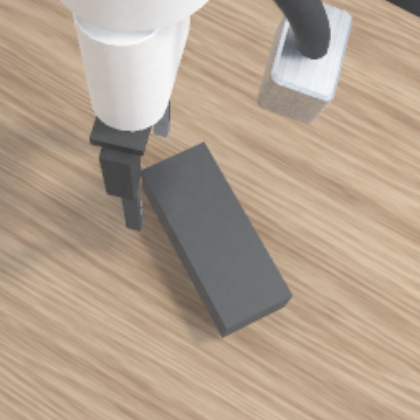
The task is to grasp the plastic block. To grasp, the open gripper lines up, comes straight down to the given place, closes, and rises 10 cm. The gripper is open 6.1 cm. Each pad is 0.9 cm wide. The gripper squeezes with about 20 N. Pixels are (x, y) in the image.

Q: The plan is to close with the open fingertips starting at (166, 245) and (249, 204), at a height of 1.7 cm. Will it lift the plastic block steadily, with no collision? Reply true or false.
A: true
